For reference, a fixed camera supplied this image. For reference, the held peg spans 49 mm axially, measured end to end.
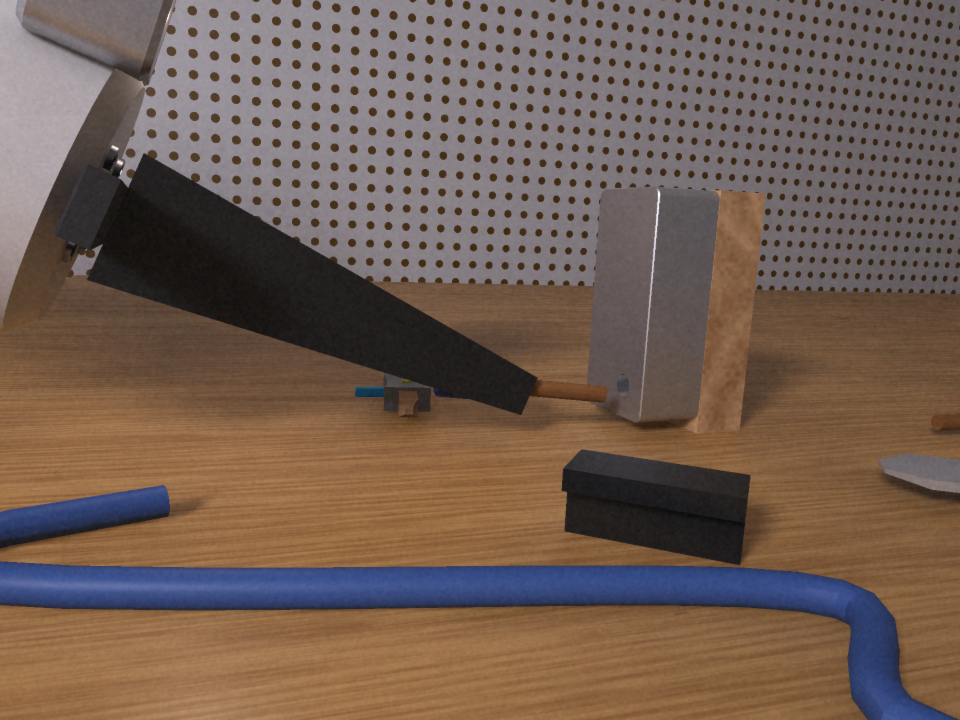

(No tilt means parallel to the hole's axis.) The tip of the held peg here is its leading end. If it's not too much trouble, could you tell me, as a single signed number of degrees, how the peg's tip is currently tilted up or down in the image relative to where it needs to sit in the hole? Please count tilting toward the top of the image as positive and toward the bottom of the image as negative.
-8°
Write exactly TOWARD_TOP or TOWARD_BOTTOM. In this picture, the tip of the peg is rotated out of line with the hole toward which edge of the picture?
TOWARD_BOTTOM
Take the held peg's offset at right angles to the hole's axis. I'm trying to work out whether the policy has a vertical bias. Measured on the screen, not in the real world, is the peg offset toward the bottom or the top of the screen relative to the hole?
Bottom
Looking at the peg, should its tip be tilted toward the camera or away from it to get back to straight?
away
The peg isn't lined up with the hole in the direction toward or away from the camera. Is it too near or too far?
Too near
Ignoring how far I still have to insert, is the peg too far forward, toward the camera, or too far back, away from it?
It's too far forward.
